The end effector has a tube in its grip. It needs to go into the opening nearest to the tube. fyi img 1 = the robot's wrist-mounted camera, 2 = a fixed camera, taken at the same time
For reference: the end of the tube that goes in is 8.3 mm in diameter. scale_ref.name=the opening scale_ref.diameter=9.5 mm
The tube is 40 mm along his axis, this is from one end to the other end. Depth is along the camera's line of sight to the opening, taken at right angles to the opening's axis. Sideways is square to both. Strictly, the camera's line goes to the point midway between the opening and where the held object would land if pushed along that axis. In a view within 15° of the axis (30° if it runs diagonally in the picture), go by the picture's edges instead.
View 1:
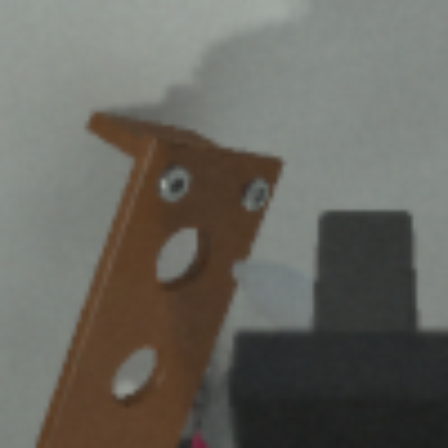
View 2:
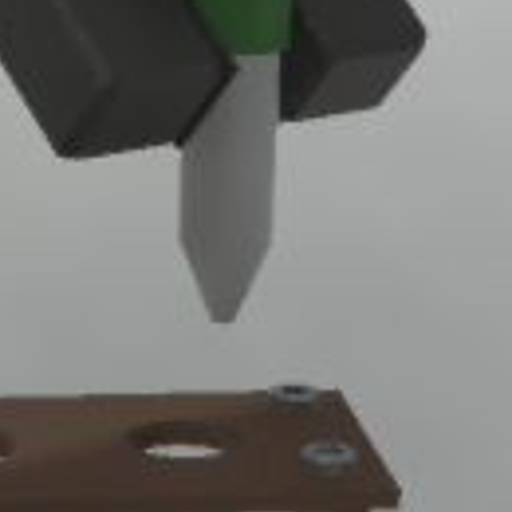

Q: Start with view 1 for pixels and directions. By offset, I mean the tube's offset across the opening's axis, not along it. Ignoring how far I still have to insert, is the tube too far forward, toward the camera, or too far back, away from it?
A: It's too far forward.
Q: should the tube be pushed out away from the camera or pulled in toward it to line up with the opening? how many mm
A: pushed out away from the camera, 2 mm
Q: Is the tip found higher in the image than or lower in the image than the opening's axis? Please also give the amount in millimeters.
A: 3 mm higher
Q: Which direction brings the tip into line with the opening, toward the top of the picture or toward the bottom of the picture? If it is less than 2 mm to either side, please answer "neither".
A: Down
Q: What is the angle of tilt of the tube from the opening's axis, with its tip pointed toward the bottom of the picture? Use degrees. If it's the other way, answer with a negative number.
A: 1
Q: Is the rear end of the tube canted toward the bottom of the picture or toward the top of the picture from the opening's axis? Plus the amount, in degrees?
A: 1° up
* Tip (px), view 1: [237, 268]
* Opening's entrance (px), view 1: [183, 259]
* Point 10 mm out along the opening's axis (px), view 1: [230, 289]
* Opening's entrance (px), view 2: [183, 438]
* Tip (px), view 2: [222, 320]
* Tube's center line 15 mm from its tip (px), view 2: [227, 156]
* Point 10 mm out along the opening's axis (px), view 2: [184, 331]
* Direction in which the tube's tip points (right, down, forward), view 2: [-0.08, 0.92, 0.38]
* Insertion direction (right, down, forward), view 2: [-0.06, 0.93, 0.37]
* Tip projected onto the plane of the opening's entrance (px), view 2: [221, 433]
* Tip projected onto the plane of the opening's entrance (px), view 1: [186, 236]
